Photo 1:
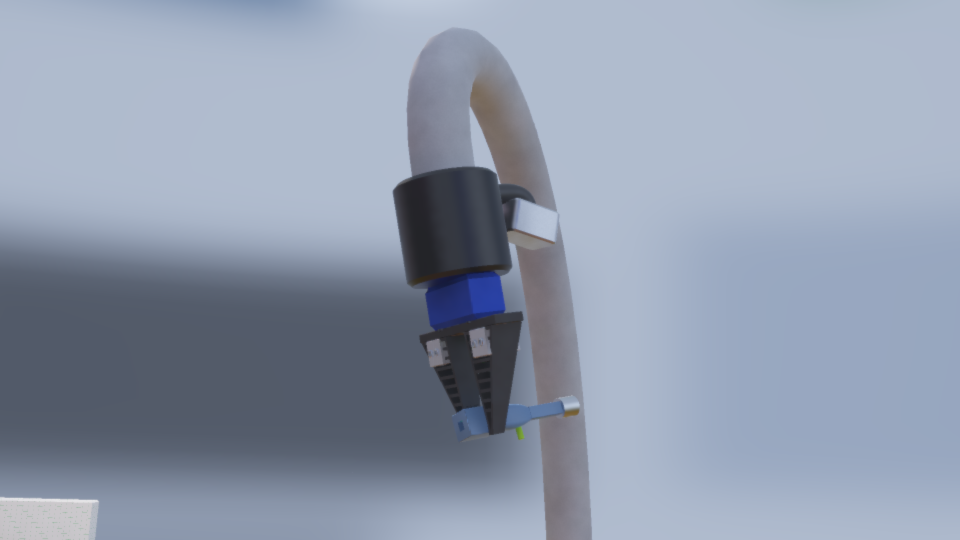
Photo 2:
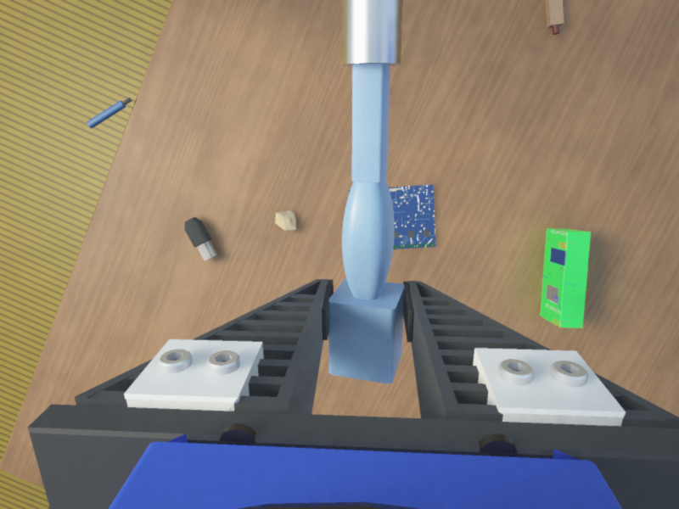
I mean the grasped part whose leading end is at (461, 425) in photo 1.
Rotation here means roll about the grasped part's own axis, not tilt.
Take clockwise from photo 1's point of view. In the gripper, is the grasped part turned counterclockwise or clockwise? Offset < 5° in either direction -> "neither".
counterclockwise

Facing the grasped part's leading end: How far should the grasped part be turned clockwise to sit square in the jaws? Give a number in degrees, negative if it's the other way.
13

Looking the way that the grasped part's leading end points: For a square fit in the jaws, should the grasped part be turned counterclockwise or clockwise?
counterclockwise
